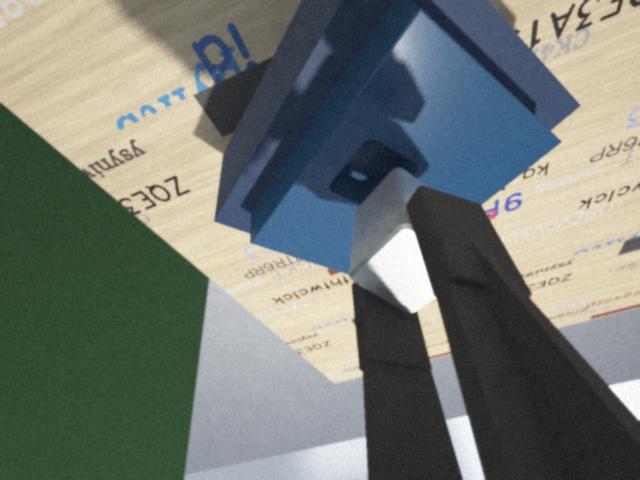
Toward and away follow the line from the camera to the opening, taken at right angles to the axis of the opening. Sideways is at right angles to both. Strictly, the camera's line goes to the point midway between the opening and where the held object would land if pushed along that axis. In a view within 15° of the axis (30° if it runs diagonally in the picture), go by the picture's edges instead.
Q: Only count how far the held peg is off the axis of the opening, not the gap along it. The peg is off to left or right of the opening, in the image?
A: Right

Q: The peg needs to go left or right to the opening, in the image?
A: Left

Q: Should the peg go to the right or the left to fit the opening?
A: It should go to the left.

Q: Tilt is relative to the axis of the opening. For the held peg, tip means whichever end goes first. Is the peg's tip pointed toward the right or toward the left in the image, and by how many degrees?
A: Toward the right, 8°

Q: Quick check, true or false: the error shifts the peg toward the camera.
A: False

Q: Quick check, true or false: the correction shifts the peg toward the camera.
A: True

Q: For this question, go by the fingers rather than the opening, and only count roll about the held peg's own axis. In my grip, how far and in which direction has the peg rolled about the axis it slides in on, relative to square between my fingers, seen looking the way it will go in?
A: 13° clockwise

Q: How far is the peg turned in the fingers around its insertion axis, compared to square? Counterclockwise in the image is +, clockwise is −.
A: -13°

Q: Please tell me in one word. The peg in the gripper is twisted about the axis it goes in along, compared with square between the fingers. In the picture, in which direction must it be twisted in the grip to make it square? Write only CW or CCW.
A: CCW

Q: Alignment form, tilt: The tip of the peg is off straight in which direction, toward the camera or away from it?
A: The tip is off straight by 16° away from the camera.

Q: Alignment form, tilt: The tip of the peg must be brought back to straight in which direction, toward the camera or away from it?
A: The tip must be brought back 16° toward the camera.

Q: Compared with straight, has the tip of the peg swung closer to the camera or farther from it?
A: farther
